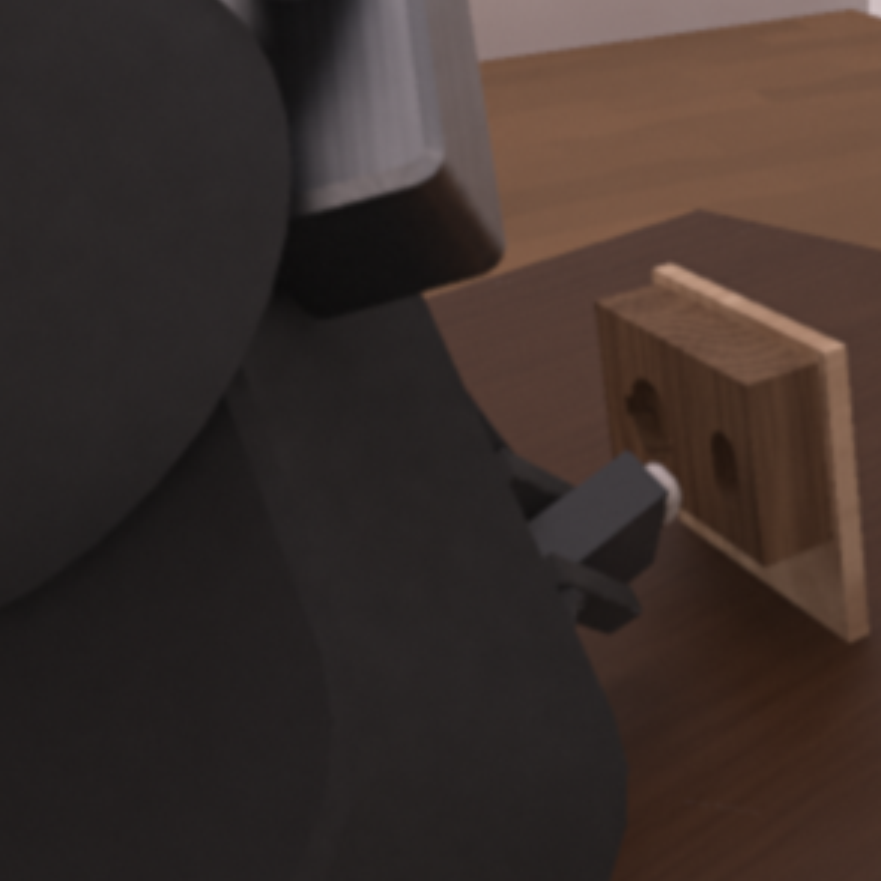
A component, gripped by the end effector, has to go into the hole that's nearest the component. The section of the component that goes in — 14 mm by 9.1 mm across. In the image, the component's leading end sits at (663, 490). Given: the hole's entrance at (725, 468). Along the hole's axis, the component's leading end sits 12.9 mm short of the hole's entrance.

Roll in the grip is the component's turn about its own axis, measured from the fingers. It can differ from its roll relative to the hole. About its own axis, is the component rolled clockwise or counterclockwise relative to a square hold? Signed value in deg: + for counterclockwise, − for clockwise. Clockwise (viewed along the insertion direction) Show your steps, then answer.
Across its tip, its midline runs from (647, 474) to (679, 505)
Square in the fingers, that would run from (647, 474) to (679, 506)
So it's rolled about 2° counterclockwise
So: +2

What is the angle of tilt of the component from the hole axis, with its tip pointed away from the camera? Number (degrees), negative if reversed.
+3

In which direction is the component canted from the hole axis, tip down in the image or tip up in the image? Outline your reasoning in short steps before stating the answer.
Tip at (663, 490)
20 mm back along its center line: (578, 556)
If it were straight, that would be at (561, 526)
The difference has a component of 34.5 px down in the image
At about 5.69 px/mm, that's 34.5 / 5.69 = 6.1 mm
Its back end leans asin(6.1 / 20) = 18° that way, so its tip points up in the image
So: up

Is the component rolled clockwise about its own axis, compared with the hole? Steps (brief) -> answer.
Across its tip, its midline runs from (647, 474) to (679, 505)
Matched to the hole, that would run from (649, 484) to (677, 495)
So it's rolled about 36° clockwise
So: yes

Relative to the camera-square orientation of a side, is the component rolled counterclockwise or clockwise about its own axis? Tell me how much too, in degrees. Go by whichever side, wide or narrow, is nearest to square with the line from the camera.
counterclockwise, 20°

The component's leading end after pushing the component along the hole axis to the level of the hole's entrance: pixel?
(725, 468)
